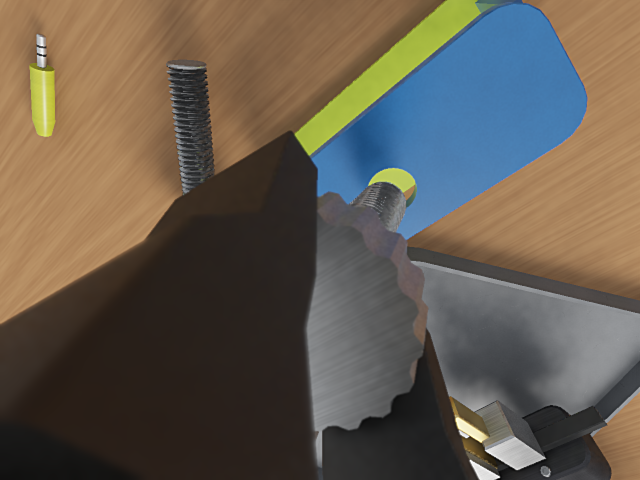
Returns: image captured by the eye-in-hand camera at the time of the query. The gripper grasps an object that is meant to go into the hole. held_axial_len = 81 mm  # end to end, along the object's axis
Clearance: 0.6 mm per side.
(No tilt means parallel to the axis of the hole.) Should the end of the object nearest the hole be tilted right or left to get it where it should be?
left

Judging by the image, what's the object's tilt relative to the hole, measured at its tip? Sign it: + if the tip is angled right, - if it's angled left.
10°

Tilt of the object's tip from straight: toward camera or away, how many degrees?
Away, 14°

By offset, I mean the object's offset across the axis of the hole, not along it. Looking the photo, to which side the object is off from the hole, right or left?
Left

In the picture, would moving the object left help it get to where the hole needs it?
No
